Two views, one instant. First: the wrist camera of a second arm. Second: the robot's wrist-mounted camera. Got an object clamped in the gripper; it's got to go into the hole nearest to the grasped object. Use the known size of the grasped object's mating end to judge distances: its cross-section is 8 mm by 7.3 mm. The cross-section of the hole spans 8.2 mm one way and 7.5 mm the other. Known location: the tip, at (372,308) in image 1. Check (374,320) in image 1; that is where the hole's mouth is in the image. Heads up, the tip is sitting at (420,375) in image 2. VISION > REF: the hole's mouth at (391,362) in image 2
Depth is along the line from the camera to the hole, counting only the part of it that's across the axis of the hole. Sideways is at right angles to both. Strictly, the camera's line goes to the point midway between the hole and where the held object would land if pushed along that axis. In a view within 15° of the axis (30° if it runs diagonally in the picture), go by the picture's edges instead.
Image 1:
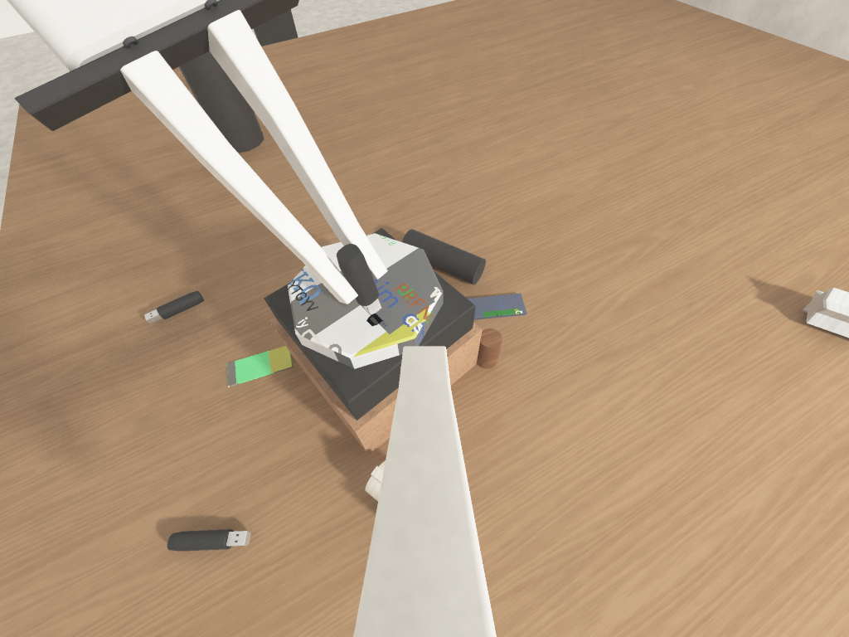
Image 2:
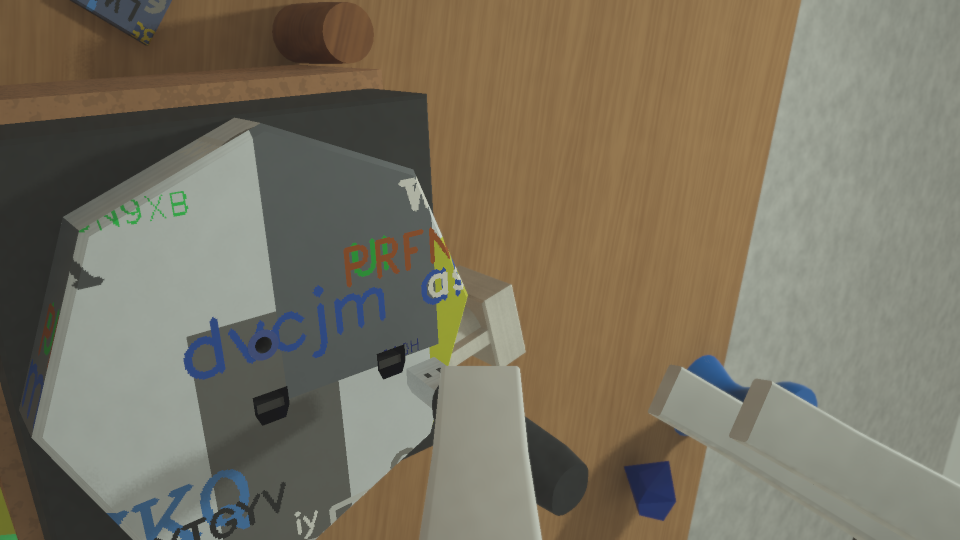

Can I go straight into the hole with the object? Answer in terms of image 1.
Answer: No. Tilt the object's tail end 6° to the right and 2° away from the viewer, pivoting on its tip. Turn it 3° clockwise, as seen from its tail end. Move the object 1.0 mm to the left. Then push it straight in.
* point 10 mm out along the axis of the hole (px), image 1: (371,310)
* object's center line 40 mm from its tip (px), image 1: (353,265)
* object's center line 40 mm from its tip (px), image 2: (535,463)
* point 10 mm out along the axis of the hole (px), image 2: (414,376)
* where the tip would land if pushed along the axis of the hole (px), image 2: (392,358)
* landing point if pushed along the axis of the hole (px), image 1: (375,319)
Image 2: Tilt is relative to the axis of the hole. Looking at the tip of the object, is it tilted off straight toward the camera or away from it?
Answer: Toward
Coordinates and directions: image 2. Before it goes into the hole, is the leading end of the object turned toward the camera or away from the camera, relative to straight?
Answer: toward
